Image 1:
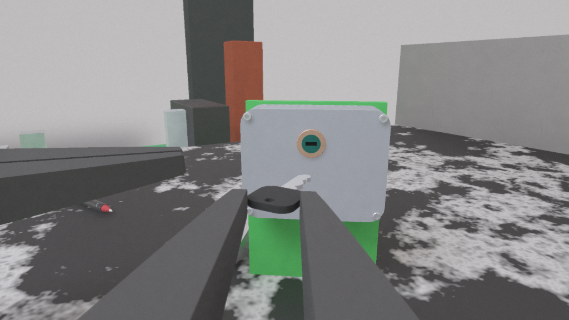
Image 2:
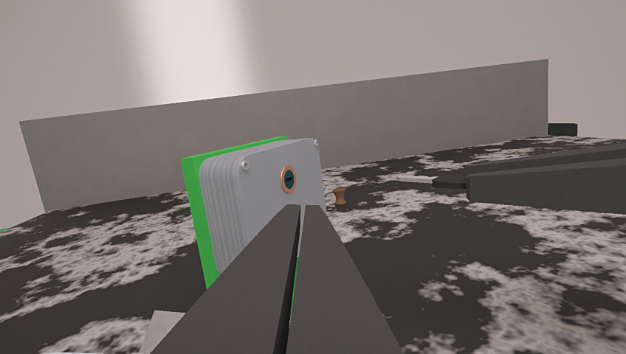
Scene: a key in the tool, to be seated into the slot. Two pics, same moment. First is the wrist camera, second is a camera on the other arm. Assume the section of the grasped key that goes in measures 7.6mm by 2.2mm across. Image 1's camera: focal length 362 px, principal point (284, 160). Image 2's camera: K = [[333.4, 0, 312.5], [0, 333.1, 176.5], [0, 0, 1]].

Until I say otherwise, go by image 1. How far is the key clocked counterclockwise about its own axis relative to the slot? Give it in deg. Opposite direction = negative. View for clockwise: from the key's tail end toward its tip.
-1
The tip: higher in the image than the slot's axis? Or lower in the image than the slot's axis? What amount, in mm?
lower, 0.9 mm
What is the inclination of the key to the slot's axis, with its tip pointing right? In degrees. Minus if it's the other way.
20
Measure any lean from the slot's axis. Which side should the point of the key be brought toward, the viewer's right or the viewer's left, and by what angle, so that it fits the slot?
The viewer's left, 20°
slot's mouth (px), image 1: (311, 143)
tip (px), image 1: (307, 176)
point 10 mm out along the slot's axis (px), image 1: (310, 147)
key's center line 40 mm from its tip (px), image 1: (270, 202)
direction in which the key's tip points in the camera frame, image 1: [0.43, -0.22, 0.88]
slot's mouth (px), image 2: (289, 179)
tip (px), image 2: (398, 177)
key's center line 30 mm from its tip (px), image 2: (447, 180)
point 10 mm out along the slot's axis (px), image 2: (301, 179)
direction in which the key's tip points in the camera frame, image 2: [-0.69, -0.05, 0.73]
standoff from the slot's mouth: 76.7 mm
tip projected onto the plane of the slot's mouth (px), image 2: (289, 180)
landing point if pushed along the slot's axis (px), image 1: (311, 145)
